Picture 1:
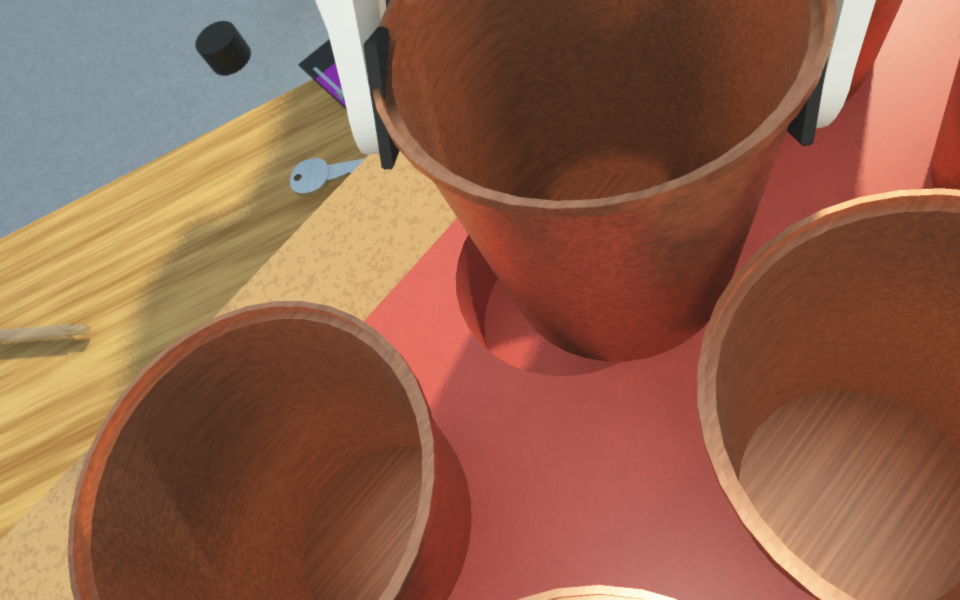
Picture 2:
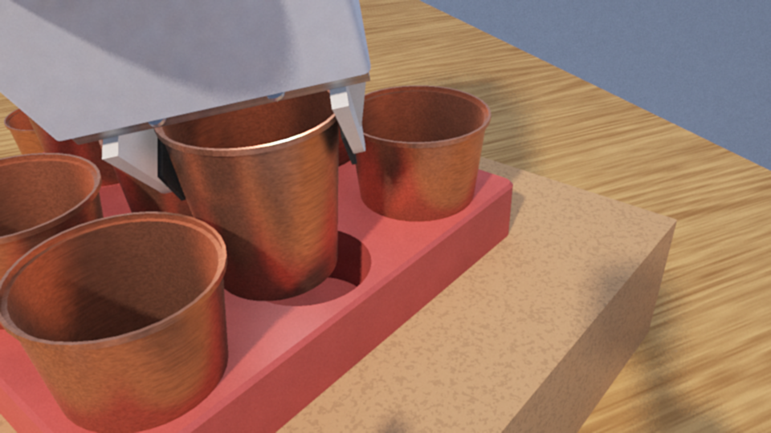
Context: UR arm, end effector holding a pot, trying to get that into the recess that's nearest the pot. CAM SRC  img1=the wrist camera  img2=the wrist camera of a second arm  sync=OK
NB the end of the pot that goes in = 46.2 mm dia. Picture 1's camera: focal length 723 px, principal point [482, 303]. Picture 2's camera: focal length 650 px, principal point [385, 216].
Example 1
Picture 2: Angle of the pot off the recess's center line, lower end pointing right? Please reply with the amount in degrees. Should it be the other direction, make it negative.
1.8
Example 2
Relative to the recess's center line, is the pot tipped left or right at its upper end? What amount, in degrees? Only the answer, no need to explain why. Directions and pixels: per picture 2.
1.8° left
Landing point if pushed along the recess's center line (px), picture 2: [277, 263]
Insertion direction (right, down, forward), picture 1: [0.25, 0.43, 0.87]
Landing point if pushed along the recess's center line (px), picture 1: [617, 263]
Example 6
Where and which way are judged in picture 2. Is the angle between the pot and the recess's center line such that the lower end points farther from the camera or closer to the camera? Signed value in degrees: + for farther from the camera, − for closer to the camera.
1.4
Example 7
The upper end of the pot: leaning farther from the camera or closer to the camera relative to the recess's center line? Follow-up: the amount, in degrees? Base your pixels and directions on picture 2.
1.4° closer
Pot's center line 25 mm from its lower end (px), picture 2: [267, 206]
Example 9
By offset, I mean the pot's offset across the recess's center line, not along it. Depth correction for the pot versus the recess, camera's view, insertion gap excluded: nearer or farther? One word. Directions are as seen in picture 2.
nearer
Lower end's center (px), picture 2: [277, 261]
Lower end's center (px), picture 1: [617, 260]
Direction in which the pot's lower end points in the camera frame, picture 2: [0.05, 0.83, 0.56]
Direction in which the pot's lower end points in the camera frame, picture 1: [0.23, 0.46, 0.86]
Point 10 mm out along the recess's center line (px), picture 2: [303, 242]
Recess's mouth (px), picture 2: [305, 263]
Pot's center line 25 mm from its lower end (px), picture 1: [608, 191]
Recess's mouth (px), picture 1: [567, 266]
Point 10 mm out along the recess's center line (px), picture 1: [559, 243]
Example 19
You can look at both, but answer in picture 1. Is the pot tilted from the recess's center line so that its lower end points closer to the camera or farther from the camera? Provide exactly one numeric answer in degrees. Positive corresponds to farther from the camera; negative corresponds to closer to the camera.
-1.4
